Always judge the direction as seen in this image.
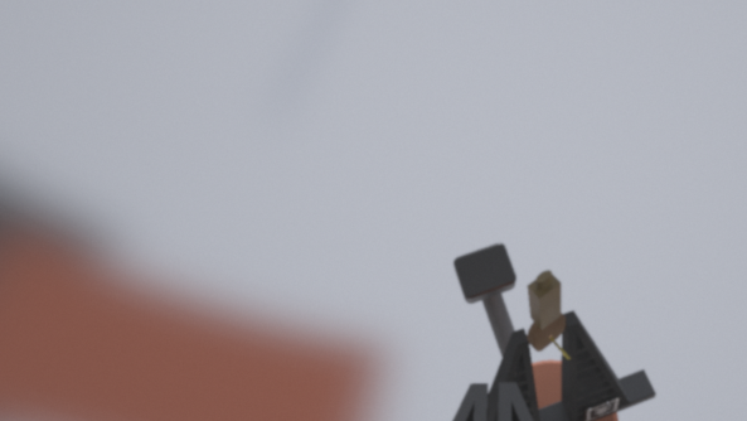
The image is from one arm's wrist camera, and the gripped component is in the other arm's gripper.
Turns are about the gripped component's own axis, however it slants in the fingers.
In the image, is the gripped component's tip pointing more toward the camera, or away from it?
toward

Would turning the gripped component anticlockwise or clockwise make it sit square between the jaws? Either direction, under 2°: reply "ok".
clockwise
